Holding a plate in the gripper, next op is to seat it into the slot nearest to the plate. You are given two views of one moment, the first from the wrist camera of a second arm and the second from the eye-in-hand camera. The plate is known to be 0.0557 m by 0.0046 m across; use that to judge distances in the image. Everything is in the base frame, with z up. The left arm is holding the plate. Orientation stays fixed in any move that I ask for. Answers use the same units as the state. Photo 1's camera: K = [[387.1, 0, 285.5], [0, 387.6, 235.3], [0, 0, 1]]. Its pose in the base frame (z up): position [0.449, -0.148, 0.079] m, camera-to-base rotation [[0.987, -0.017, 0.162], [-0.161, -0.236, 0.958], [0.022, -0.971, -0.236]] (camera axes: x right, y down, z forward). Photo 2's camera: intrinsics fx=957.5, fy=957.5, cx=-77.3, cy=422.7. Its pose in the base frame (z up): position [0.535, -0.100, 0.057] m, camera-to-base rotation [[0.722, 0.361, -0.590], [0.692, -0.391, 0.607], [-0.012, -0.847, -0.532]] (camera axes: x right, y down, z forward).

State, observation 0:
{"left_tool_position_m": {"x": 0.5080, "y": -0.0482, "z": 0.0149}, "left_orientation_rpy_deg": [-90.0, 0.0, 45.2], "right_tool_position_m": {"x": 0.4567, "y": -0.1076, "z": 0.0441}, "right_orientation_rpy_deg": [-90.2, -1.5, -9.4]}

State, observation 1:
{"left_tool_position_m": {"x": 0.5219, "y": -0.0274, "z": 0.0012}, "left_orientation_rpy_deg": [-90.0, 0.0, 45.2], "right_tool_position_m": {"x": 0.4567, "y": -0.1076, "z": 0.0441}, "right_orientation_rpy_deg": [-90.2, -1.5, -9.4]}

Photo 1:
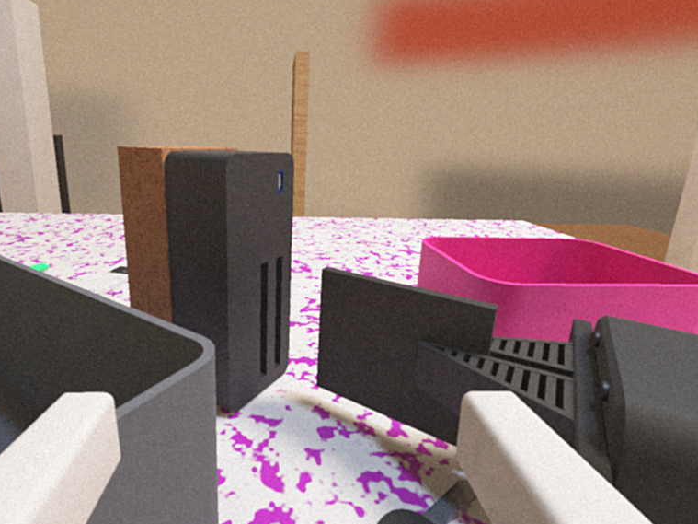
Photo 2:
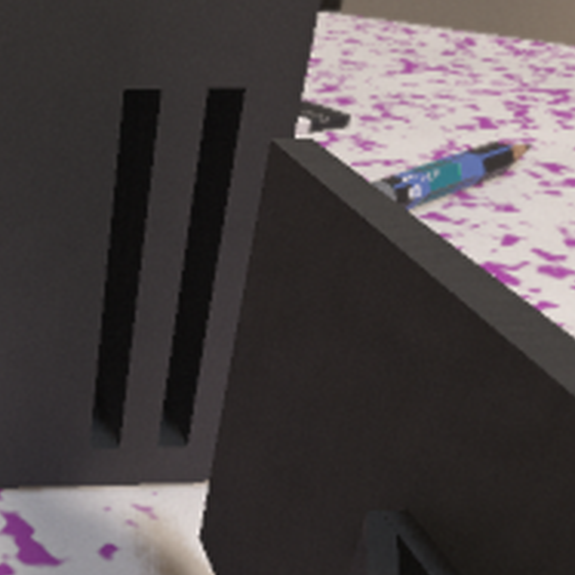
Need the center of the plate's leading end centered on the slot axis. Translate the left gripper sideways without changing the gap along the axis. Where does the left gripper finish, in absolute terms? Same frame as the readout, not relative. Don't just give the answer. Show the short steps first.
Now at {"x": 0.5219, "y": -0.0274, "z": 0.0012}
Move by {"x": -0.0001, "y": -0.0001, "z": -0.0001}
x: 0.5219 - 0.0001 = 0.5218
y: -0.0274 - 0.0001 = -0.0275
z: 0.0012 - 0.0001 = 0.0011
Final answer: {"x": 0.5218, "y": -0.0275, "z": 0.0011}
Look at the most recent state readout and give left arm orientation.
[-90.0, 0.0, 45.2]
